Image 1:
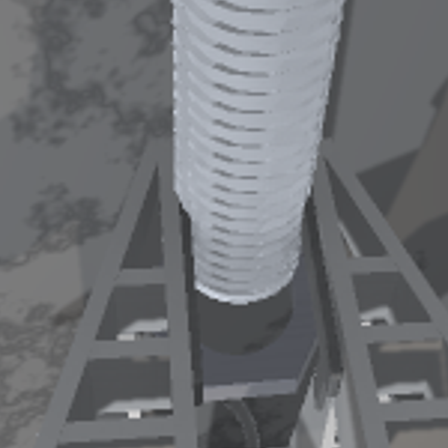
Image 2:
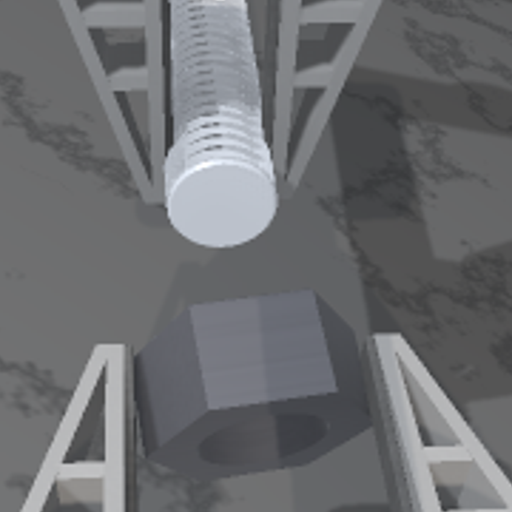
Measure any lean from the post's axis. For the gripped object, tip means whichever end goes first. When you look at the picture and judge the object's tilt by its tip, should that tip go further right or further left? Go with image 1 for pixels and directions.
The tip should go further right.
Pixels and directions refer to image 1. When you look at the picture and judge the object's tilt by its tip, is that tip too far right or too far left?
The tip is too far left.
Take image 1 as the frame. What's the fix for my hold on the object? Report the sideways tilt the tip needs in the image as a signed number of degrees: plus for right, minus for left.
4.0°
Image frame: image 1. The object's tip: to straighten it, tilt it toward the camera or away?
Away, by 17.5°.
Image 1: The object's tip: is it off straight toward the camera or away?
Toward, by 17.5°.
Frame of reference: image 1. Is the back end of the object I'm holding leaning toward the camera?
No.
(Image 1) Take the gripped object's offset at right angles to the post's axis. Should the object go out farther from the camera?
No
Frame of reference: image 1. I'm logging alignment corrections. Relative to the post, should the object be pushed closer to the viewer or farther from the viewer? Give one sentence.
It should be pushed closer to the viewer.
